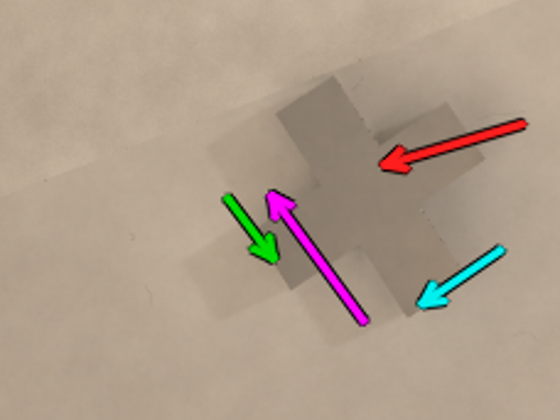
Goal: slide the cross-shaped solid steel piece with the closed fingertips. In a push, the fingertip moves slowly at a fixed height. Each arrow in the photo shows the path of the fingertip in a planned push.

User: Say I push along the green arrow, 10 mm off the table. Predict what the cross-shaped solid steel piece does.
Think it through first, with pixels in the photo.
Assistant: The push goes from [227, 198] to [273, 258].
In the photo, it goes mostly down.
The center of mass is at [370, 194].
The push's line passes left of the center of mass.
Pushing down, left of the center of mass, turns it counterclockwise.
Answer: It slides, and turns counterclockwise by about 20° (seen from above).
